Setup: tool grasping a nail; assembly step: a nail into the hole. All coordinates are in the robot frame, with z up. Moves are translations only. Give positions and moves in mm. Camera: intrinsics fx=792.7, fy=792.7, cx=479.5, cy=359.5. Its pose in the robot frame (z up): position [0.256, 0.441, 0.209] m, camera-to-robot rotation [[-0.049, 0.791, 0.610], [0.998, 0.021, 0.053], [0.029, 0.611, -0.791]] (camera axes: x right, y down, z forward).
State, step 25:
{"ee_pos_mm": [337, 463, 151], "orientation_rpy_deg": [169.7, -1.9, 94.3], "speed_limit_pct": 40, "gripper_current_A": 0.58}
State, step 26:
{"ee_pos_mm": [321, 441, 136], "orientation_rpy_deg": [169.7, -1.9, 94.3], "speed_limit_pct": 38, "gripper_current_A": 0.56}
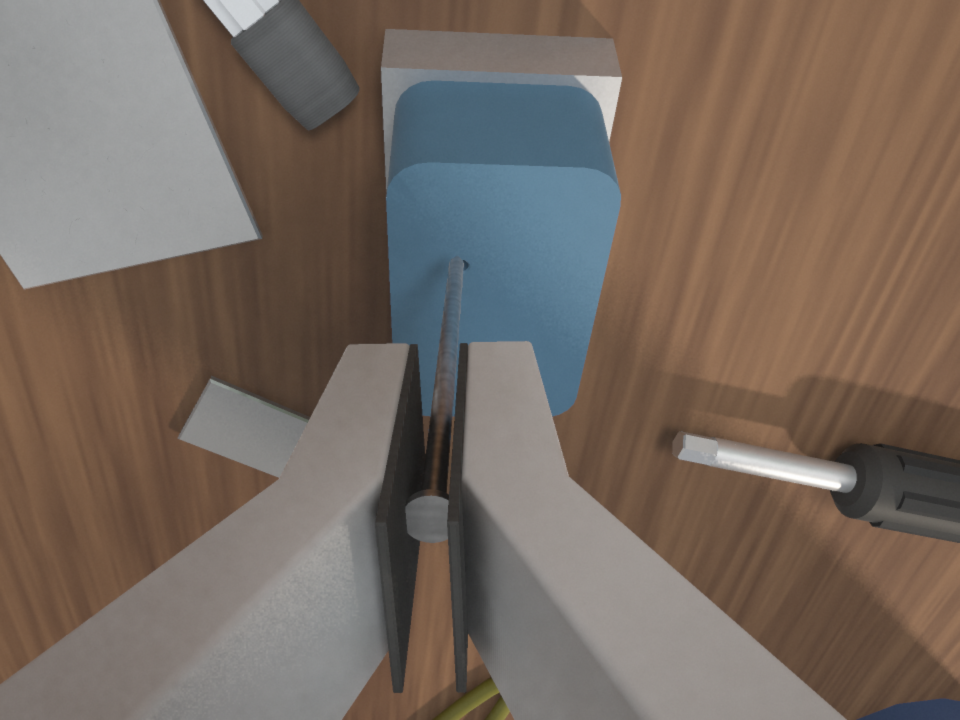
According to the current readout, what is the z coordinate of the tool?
136 mm
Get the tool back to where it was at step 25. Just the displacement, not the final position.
[16, 22, 15]
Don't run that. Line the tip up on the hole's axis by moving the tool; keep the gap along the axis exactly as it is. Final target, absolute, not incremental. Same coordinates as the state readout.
[330, 442, 134]
